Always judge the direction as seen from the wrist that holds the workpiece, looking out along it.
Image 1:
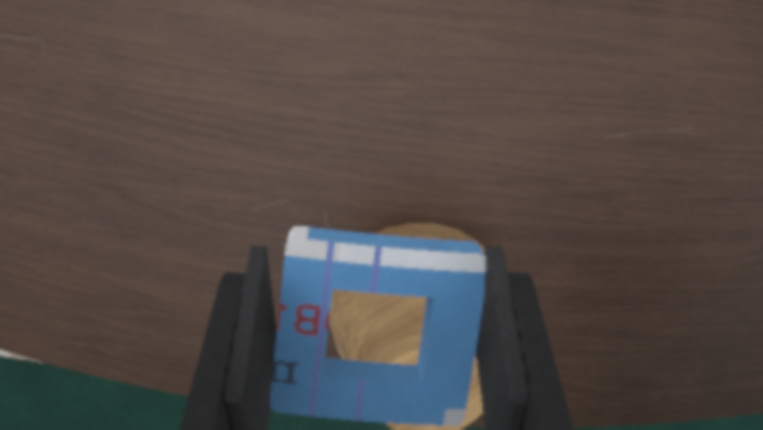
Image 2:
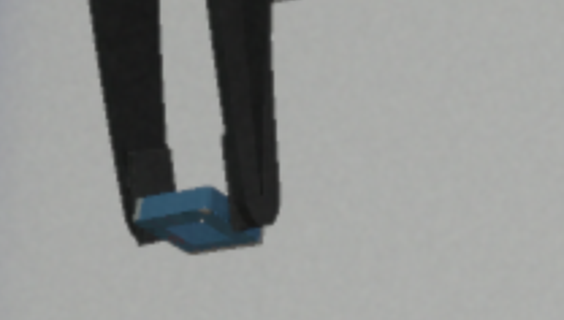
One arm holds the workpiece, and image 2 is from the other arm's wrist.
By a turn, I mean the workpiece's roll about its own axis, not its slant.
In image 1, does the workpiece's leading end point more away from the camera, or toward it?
Away
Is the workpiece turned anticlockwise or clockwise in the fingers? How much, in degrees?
6° clockwise
